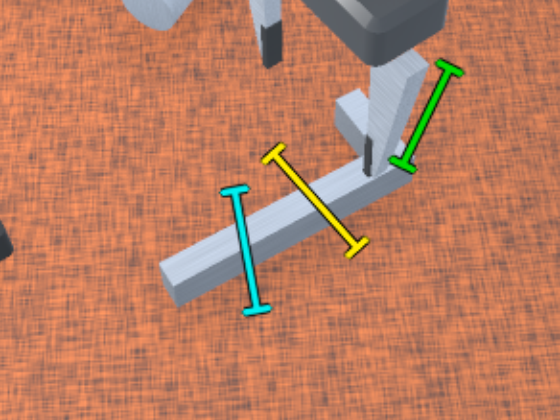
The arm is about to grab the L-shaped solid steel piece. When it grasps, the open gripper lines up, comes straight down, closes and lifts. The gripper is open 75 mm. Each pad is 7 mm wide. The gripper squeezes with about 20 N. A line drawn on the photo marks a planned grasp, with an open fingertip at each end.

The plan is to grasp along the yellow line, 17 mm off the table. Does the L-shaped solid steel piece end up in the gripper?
Yes.
